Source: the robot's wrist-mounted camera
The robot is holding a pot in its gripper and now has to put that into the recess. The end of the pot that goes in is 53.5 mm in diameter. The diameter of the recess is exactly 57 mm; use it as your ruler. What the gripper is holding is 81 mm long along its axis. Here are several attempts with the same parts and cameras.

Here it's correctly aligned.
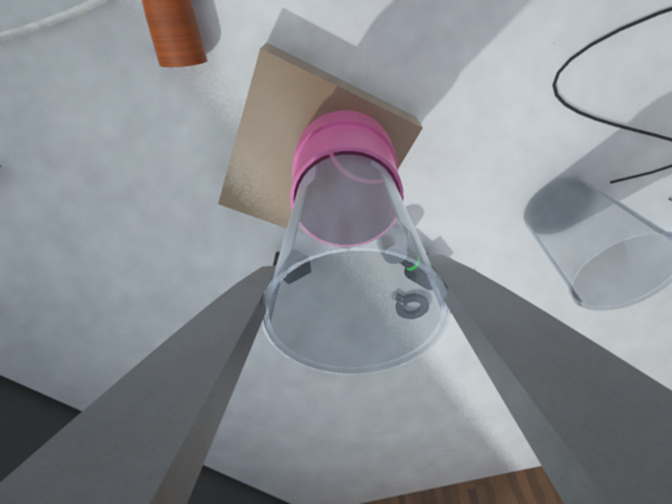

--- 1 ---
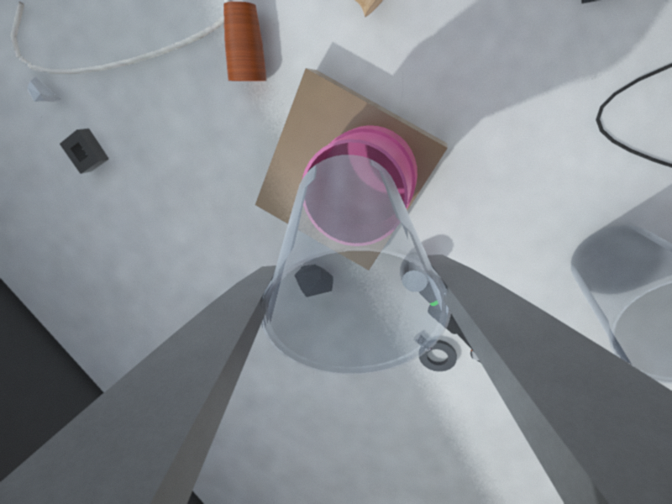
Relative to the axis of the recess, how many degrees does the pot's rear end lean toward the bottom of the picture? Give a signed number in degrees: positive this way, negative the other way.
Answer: 13
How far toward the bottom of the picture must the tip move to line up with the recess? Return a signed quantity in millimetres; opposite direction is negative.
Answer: -1
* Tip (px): (346, 203)
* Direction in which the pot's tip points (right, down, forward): [-0.01, -0.62, 0.78]
